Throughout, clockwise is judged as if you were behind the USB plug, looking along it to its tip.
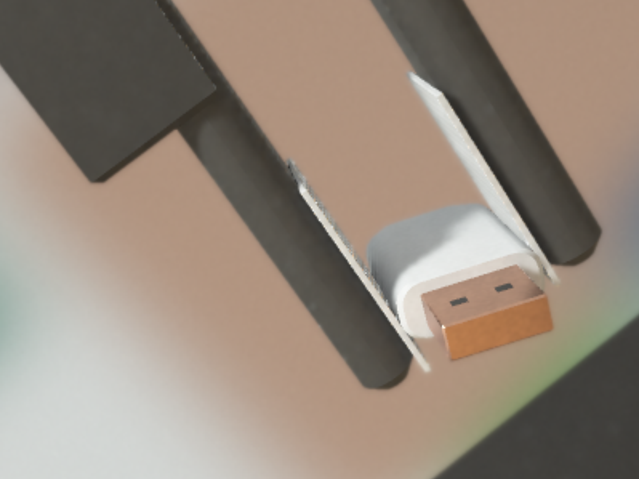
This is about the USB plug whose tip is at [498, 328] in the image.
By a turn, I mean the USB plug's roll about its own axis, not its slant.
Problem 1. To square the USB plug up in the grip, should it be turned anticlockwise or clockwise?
clockwise
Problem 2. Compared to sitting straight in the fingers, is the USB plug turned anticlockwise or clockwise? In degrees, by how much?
18° anticlockwise
